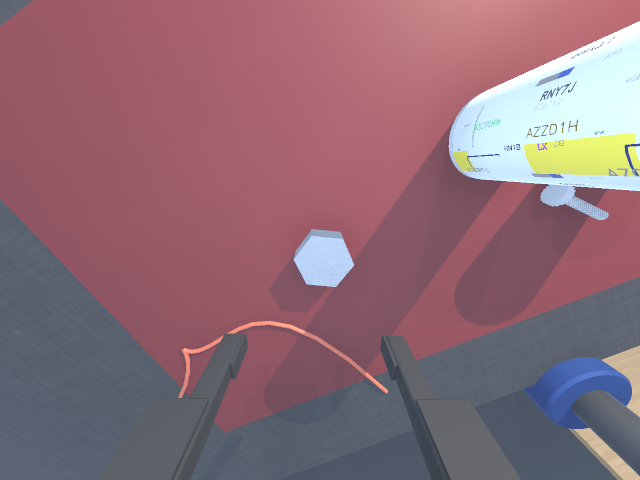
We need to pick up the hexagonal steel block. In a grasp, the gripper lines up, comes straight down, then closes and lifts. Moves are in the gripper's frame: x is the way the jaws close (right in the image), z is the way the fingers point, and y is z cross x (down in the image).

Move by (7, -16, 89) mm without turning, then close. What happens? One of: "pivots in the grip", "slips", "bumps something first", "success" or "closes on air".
success
